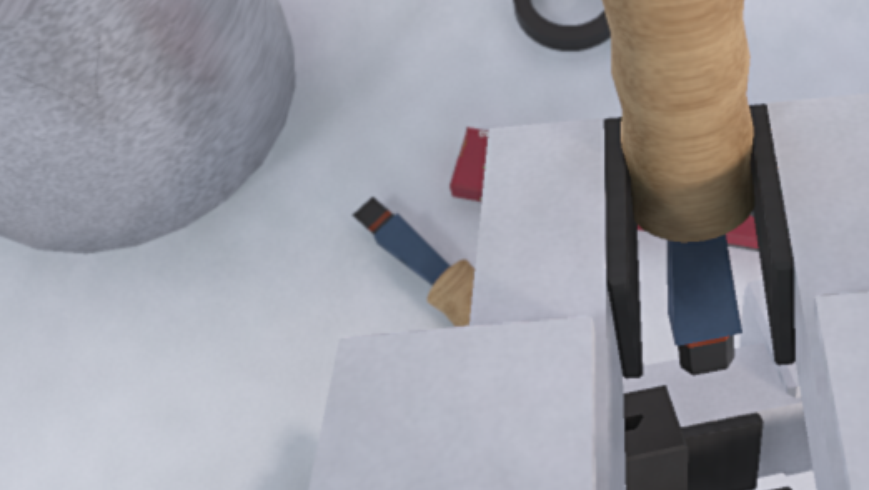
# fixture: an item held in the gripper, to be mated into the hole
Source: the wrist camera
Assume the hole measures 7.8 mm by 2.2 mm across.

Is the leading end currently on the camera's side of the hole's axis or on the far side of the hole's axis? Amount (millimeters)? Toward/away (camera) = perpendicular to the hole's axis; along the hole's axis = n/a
2.3 mm to the far side

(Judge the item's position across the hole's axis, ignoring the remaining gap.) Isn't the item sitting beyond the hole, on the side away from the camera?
Yes

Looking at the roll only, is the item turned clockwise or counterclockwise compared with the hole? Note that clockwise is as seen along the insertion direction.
Clockwise

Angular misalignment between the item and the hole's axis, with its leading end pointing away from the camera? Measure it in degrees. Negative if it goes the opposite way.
6

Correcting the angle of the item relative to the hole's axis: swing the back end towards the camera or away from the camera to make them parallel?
Away

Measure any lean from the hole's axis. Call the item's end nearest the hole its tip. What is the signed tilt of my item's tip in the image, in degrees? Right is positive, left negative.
5°

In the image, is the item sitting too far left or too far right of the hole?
Right

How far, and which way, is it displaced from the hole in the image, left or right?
11.9 mm right

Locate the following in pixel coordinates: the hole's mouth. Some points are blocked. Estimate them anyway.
(615, 426)

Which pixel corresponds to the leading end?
(708, 367)

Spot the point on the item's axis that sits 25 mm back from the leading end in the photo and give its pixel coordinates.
(696, 234)

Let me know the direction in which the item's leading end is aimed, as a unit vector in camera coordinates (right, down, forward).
[0.08, 0.76, 0.64]

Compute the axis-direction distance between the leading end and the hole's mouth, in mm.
8.7

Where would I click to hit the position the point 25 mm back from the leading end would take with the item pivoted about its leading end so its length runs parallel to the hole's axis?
(714, 218)

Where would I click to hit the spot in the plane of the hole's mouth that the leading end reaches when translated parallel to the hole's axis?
(707, 413)

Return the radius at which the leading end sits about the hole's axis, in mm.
12.1
